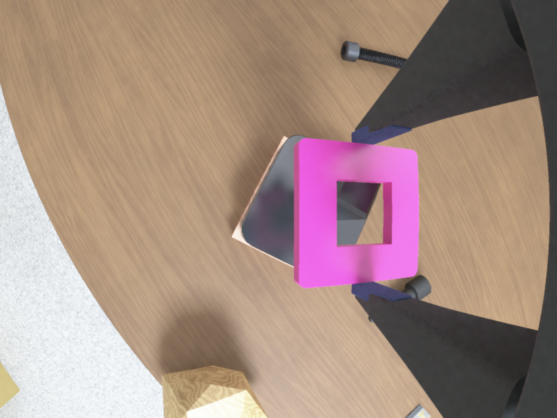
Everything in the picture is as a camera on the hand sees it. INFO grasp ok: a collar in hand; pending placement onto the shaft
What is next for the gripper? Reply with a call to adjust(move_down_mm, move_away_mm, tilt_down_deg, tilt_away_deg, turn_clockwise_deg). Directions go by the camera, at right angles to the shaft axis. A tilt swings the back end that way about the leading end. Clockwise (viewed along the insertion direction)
adjust(-9.8, 8.6, -3, -4, 27)
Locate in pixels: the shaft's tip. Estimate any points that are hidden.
(359, 189)
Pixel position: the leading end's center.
(357, 213)
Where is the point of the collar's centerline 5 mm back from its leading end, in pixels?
(363, 213)
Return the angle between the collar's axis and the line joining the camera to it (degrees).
29°
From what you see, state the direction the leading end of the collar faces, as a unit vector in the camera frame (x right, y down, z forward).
[-0.25, 0.00, 0.97]
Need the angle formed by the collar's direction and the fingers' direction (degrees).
0°
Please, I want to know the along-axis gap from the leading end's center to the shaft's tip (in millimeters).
12.5 mm
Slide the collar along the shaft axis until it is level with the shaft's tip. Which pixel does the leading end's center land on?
(345, 214)
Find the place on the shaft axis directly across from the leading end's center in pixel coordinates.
(371, 186)
